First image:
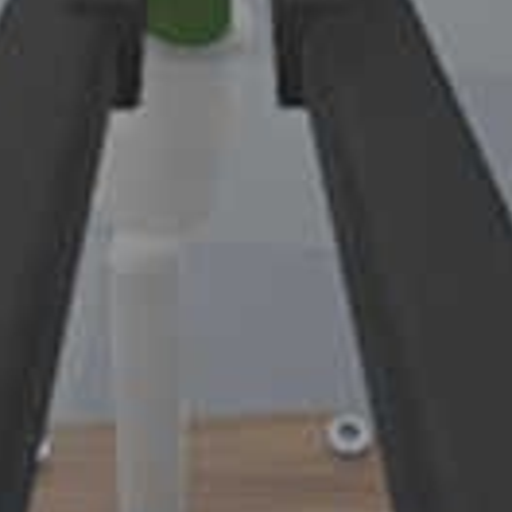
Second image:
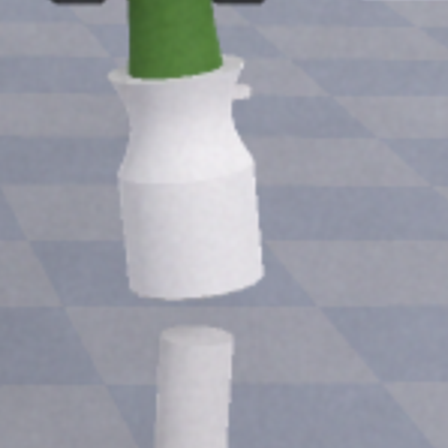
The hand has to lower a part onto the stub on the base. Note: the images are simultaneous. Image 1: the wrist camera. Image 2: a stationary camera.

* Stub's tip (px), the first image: [146, 249]
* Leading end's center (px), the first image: [154, 188]
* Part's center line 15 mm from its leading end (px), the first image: [171, 85]
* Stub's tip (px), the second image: [196, 335]
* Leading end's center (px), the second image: [196, 282]
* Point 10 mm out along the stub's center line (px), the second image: [201, 251]
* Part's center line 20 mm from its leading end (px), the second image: [179, 108]
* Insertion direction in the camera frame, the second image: [-0.04, 0.92, 0.39]
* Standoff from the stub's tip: 7.0 mm
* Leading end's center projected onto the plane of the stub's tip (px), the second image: [193, 341]
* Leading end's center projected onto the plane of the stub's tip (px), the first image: [155, 236]
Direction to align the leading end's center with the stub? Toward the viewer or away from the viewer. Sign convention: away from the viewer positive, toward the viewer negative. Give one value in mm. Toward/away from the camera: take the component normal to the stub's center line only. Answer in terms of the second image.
+2.3
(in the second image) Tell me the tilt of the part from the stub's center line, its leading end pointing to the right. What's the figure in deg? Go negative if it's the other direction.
+8.6
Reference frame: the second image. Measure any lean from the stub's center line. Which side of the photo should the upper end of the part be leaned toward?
The right.
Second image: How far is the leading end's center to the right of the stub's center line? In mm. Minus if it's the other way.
-0.4
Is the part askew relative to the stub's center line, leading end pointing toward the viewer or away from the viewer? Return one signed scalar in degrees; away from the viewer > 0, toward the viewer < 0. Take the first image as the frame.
+2.8
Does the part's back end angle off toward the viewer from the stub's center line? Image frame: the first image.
Yes
